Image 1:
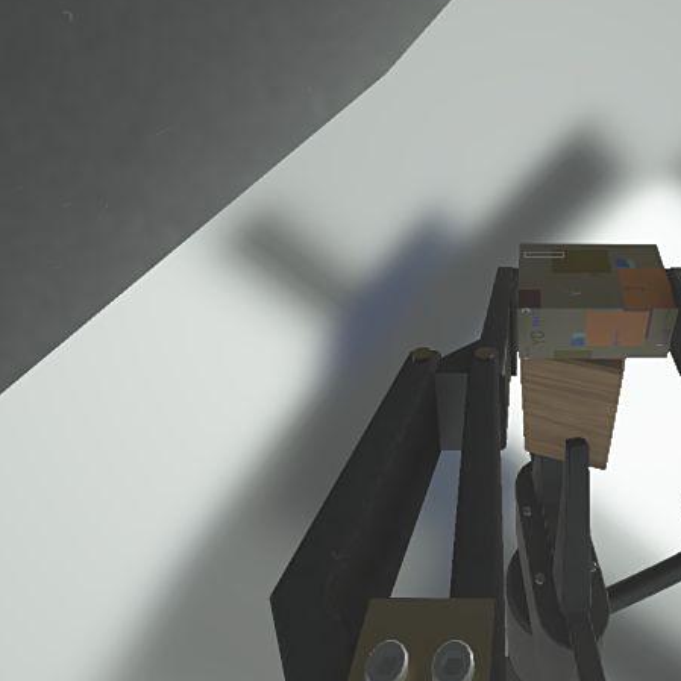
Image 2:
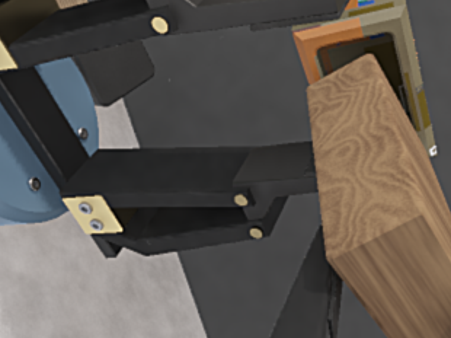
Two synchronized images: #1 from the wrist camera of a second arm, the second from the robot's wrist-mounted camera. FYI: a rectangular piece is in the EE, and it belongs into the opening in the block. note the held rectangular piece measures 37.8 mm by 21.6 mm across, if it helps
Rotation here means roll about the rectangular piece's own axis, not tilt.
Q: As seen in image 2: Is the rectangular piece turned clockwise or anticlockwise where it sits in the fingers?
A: anticlockwise
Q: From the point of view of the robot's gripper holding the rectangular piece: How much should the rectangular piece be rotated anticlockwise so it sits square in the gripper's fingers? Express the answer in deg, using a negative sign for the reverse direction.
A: -26
